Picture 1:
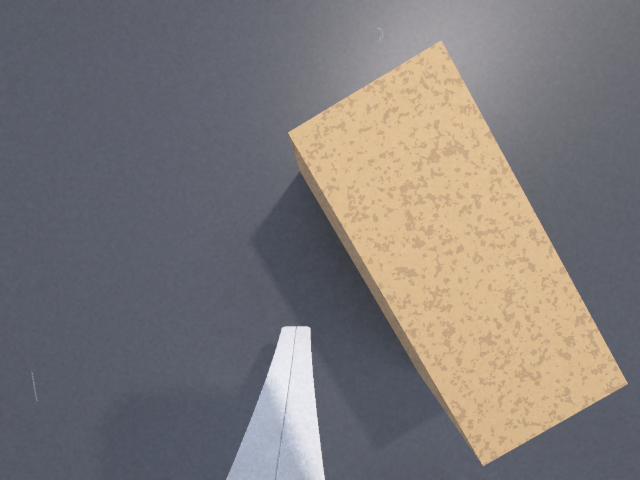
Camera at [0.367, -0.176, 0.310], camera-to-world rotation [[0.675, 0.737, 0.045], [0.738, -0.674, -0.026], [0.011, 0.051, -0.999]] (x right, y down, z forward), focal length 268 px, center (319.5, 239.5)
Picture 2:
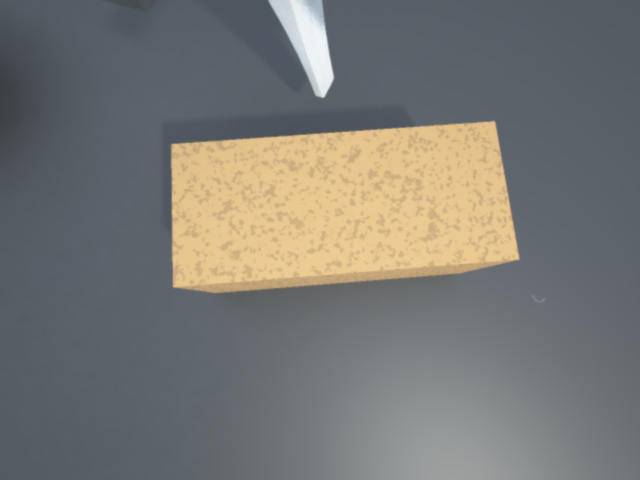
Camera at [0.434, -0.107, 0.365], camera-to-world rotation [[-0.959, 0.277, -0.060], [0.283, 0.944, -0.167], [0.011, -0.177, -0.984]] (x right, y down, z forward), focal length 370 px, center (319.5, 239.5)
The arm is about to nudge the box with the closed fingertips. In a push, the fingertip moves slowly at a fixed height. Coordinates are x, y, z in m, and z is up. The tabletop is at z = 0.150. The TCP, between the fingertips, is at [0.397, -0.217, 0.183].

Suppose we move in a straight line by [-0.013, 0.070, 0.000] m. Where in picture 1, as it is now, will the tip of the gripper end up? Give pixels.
[387, 210]

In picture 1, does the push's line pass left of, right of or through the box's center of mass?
Left of it

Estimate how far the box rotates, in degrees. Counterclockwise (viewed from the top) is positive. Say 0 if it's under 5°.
-23

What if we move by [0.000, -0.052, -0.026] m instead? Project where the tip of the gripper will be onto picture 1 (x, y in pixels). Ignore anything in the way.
[234, 372]

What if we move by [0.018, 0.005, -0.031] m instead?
[326, 326]

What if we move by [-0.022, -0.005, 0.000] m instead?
[257, 302]

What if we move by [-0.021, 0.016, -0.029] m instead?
[296, 266]

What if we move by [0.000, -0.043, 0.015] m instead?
[220, 410]

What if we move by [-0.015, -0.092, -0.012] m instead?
[152, 414]
